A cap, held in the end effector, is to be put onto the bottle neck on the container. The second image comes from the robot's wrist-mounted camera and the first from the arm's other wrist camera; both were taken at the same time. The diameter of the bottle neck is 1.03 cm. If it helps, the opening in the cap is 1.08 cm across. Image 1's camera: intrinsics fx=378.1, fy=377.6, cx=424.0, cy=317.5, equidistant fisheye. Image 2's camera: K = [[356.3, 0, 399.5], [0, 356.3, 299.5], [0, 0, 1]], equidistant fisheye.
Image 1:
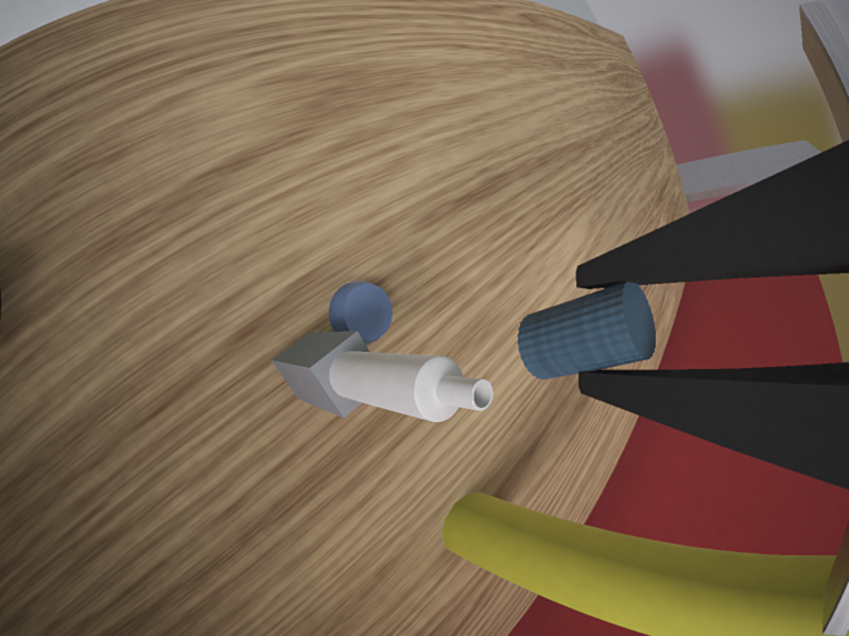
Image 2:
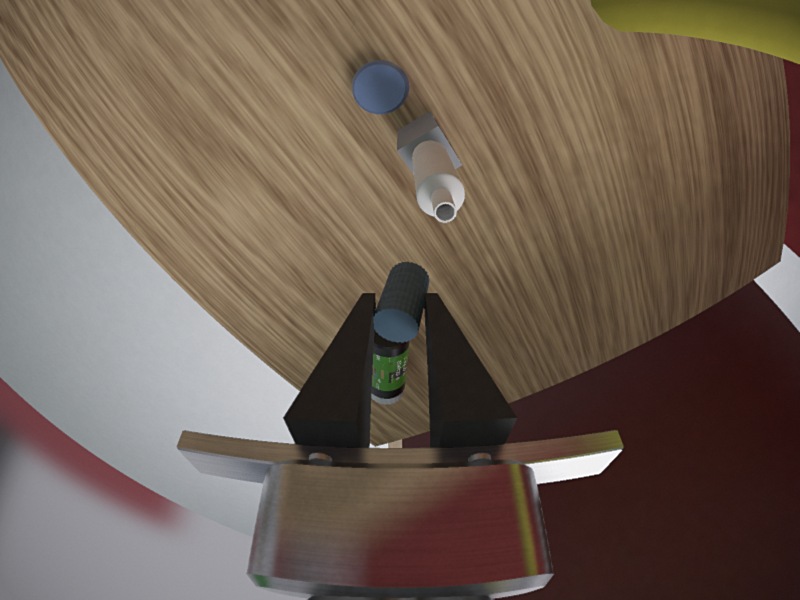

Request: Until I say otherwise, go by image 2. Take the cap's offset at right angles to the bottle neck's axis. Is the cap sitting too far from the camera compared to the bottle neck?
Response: Yes
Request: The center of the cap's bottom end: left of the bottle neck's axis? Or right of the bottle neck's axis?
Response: left
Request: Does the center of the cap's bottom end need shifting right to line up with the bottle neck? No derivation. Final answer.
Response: yes
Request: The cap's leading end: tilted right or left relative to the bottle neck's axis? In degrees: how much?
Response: right, 11.8°
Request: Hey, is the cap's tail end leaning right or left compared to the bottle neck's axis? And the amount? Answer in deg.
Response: left, 11.8°
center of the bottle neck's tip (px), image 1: (482, 395)
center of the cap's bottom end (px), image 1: (539, 346)
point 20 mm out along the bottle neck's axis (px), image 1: (534, 401)
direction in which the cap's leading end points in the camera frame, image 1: [-0.57, 0.24, 0.79]
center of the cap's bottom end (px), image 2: (409, 278)
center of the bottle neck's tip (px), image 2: (445, 212)
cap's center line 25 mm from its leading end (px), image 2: (395, 323)
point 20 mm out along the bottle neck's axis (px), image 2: (450, 233)
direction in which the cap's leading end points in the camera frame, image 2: [0.20, -0.65, 0.73]
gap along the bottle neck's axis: 31.3 mm
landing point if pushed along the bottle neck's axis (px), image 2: (407, 239)
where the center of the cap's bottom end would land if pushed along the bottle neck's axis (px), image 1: (449, 345)
